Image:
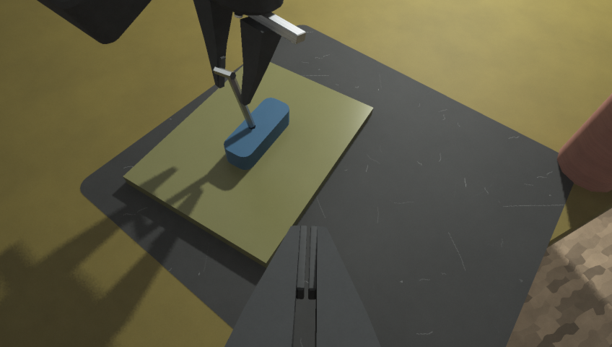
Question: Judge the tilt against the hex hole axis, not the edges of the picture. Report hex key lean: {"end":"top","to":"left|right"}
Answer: {"end":"top","to":"left"}
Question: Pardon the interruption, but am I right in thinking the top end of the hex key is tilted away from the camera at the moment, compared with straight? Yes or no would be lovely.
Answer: Yes
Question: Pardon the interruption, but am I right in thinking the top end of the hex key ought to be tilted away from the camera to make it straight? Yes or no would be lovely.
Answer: No
